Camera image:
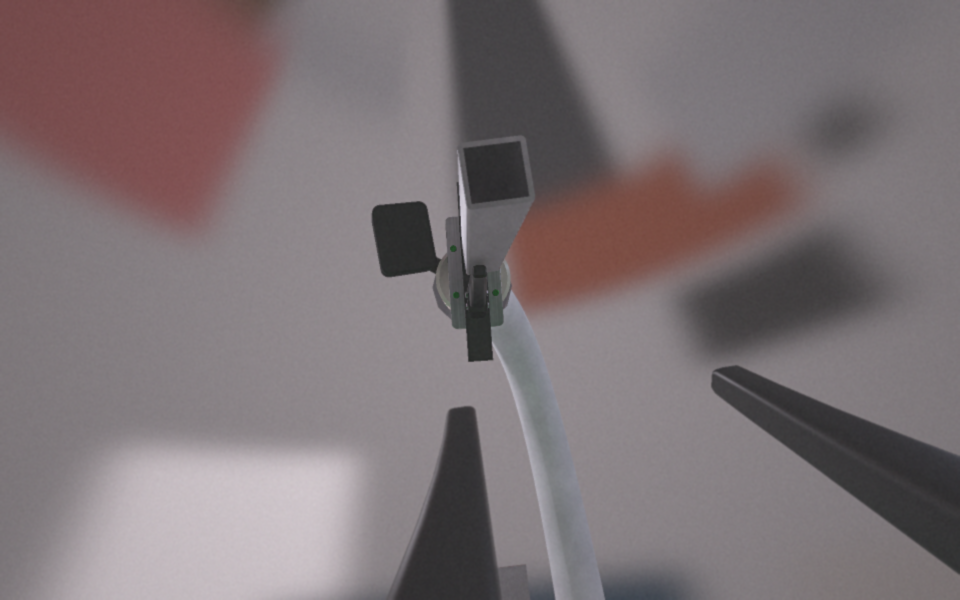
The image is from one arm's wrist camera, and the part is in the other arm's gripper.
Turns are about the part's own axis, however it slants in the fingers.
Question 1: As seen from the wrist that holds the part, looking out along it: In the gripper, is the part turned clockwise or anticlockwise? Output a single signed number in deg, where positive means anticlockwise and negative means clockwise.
-5
